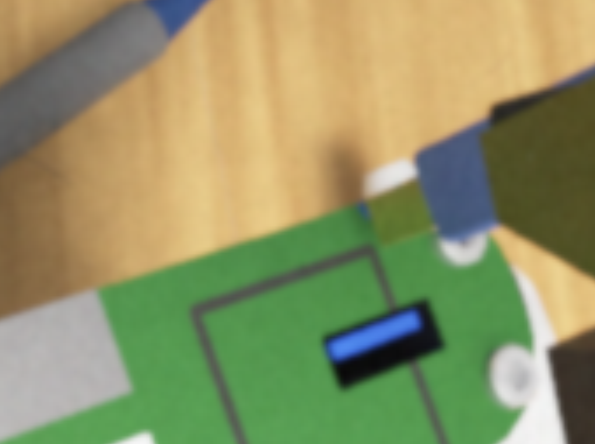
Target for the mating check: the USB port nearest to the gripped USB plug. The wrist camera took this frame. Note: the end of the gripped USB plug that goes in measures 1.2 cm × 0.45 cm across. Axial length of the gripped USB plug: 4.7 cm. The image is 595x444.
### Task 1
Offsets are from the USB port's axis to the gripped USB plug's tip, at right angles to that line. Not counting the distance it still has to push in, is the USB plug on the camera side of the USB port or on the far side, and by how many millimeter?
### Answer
On the far side, 7.6 mm.
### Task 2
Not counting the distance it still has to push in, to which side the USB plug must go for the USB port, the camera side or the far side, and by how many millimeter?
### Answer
To the camera side, 7.6 mm.
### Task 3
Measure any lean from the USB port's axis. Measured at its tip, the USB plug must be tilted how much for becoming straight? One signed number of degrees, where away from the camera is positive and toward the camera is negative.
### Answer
-12°
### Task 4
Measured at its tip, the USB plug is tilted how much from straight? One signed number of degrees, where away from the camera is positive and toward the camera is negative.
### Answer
+12°
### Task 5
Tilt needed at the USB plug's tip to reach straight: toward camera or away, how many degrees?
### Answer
Toward, 12°
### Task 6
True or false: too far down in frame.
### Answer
False
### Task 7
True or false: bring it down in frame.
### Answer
True
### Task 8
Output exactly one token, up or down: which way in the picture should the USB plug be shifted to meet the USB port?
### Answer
down
